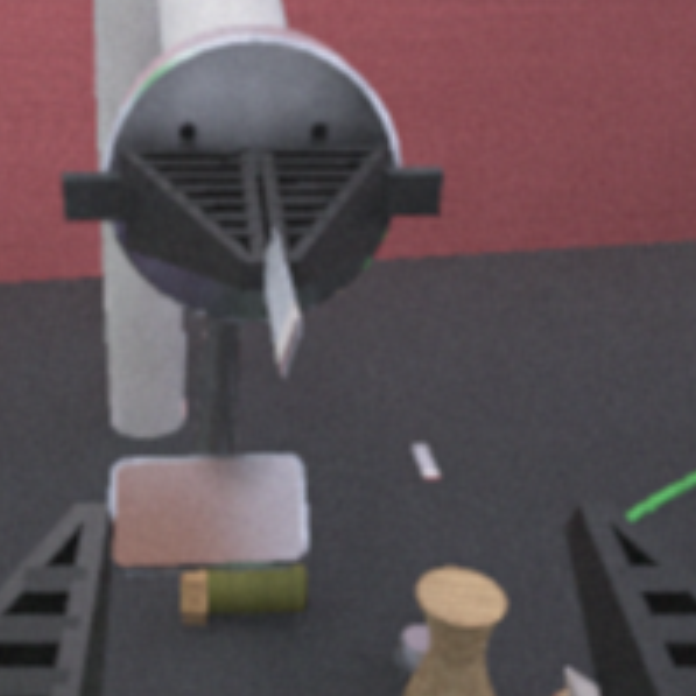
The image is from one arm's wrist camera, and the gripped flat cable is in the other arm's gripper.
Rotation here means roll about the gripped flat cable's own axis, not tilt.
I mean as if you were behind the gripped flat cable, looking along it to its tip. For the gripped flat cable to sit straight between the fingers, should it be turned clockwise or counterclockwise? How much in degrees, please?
17 degrees clockwise

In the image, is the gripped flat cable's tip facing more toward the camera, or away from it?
toward

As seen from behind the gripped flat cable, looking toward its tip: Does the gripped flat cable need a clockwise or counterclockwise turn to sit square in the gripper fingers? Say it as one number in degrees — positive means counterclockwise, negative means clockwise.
-17

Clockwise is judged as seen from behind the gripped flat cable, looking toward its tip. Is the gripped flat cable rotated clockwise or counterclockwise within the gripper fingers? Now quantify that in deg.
17 degrees counterclockwise
